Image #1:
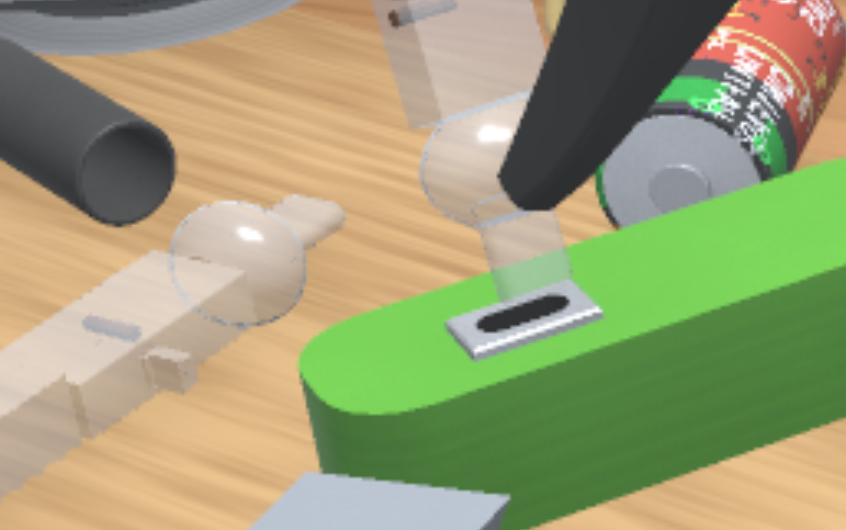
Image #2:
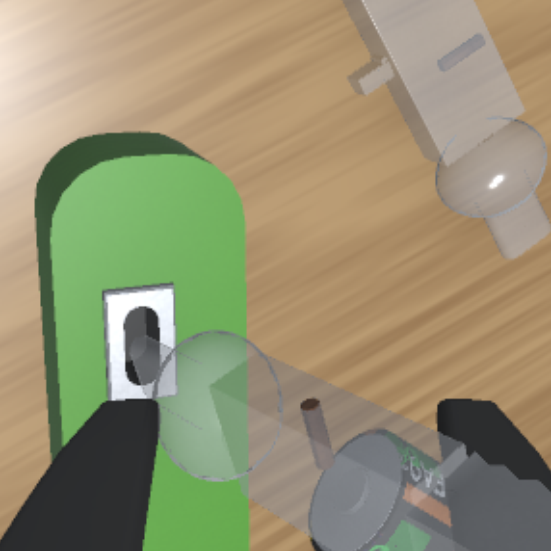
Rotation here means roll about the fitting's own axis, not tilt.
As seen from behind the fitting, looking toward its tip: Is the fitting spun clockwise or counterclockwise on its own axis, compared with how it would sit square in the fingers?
Counterclockwise
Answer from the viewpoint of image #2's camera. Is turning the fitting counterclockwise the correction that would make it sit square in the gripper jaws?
No
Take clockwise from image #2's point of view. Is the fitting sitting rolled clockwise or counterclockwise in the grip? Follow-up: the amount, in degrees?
Counterclockwise, 17°
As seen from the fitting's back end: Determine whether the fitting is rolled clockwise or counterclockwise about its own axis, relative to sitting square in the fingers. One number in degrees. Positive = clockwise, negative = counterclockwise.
-17
